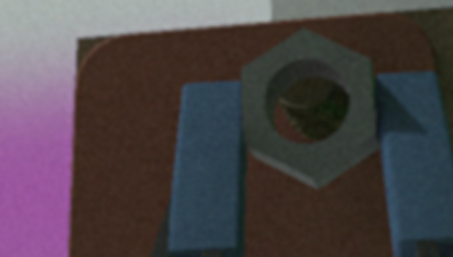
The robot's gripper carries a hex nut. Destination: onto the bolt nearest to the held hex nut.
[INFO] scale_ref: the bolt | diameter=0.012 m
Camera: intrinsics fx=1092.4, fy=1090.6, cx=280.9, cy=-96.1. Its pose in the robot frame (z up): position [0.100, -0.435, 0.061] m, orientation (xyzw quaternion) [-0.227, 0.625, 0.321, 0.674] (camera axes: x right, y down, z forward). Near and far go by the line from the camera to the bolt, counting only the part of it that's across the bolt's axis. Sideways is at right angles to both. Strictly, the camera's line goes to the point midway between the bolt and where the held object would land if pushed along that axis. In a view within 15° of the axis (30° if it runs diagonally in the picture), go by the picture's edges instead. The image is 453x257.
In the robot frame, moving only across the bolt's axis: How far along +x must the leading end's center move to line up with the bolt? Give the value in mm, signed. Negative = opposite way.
8.7
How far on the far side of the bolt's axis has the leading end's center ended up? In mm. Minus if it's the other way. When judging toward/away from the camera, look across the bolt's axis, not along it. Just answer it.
-9.5
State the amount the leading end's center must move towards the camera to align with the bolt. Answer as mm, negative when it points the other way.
-9.5
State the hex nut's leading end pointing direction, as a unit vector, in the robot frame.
[0.34, 0.94, 0.00]
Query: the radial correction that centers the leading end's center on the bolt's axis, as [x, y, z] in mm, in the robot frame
[8.7, -3.2, 2.6]
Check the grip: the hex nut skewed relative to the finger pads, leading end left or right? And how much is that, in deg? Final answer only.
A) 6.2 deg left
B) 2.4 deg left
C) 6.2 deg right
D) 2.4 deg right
C
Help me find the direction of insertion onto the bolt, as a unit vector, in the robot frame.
[0.34, 0.94, 0.00]
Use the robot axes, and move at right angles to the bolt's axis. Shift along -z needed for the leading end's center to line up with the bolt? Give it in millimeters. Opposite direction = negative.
-2.6
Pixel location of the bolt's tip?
(302, 72)
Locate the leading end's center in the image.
(314, 116)
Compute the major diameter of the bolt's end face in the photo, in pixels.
70
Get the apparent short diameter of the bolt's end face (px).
67
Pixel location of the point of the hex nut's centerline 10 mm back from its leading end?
(306, 101)
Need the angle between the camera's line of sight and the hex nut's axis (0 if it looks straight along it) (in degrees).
14.6
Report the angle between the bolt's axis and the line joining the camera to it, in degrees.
16.9
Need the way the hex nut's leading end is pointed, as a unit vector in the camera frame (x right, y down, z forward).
[0.14, 0.40, 0.90]
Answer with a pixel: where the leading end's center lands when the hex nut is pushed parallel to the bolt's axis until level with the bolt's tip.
(320, 127)
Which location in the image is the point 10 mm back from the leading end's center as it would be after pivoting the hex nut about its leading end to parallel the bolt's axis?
(306, 101)
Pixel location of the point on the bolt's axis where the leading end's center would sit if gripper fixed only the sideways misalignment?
(295, 59)
